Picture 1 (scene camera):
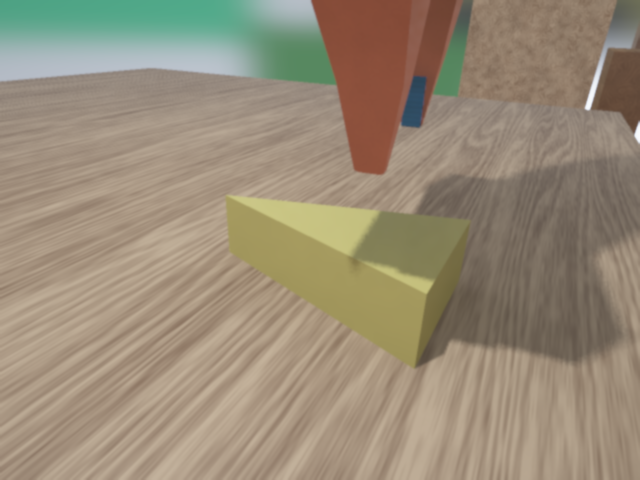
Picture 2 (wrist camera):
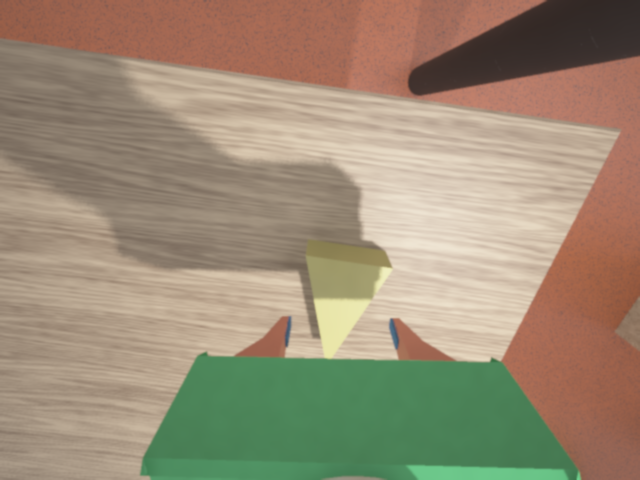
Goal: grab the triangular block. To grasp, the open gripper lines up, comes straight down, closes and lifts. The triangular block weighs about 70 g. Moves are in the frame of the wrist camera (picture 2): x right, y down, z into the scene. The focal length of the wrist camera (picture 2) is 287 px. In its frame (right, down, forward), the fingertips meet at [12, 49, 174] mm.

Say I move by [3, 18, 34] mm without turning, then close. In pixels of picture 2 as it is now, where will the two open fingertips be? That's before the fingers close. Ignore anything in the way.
[300, 331] and [382, 332]

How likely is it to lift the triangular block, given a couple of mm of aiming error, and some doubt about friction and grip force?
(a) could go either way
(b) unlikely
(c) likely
b
